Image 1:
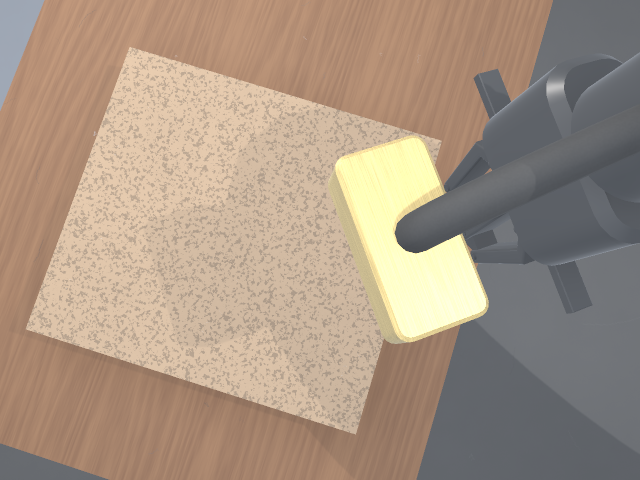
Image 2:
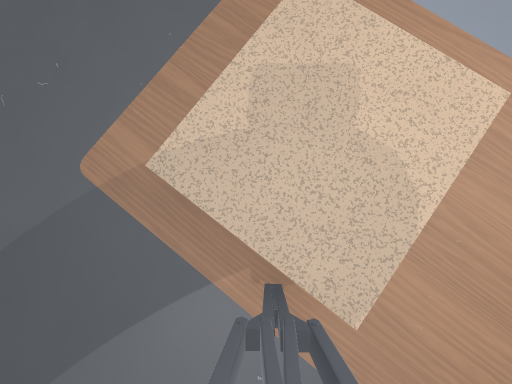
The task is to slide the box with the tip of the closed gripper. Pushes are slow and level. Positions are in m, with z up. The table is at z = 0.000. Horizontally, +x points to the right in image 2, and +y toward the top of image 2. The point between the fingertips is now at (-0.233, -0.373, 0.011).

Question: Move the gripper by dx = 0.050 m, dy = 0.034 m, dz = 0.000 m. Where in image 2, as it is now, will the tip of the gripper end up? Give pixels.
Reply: (332, 248)

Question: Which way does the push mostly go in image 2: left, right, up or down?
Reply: right

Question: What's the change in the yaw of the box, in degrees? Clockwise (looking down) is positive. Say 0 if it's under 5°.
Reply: -14
